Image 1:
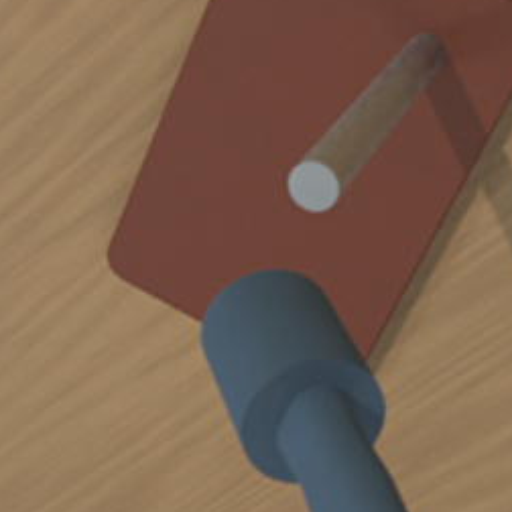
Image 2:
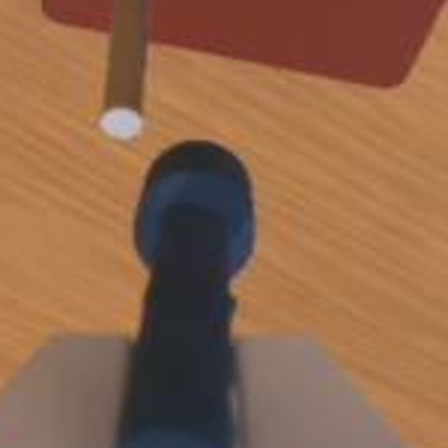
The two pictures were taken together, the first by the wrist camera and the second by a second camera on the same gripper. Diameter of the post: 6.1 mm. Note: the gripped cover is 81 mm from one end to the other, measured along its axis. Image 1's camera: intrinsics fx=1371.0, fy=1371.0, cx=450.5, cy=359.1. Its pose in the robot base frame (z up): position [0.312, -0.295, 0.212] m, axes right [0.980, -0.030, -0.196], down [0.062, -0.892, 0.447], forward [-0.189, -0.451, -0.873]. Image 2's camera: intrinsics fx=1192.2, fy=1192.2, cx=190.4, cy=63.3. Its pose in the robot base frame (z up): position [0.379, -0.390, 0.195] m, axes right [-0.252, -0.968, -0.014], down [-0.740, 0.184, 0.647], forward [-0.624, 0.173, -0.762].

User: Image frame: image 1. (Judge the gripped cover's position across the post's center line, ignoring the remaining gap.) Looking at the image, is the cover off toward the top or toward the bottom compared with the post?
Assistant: It's off toward the bottom of the image.
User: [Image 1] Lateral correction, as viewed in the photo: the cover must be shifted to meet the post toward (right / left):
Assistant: Right
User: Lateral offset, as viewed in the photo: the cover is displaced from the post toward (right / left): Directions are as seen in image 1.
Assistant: Left
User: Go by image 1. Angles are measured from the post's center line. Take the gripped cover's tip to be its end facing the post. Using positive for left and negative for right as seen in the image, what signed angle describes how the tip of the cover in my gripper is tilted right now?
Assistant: 32°
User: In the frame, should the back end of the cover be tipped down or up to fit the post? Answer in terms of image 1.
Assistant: up
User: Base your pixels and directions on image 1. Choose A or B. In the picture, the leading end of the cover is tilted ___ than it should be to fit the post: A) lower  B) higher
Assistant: B
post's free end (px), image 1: x=313, y=186
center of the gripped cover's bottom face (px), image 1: x=267, y=327
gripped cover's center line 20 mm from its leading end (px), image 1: x=316, y=428
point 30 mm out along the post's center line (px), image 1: x=225, y=290
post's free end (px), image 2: x=121, y=123
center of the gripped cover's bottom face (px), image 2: x=197, y=193
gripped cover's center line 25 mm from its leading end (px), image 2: x=193, y=245
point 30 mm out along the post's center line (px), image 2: x=107, y=284
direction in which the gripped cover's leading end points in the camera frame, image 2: [0.03, -0.14, 0.99]
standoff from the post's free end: 14.9 mm
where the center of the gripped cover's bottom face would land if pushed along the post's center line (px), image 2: x=198, y=118
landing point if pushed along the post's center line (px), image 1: x=305, y=274
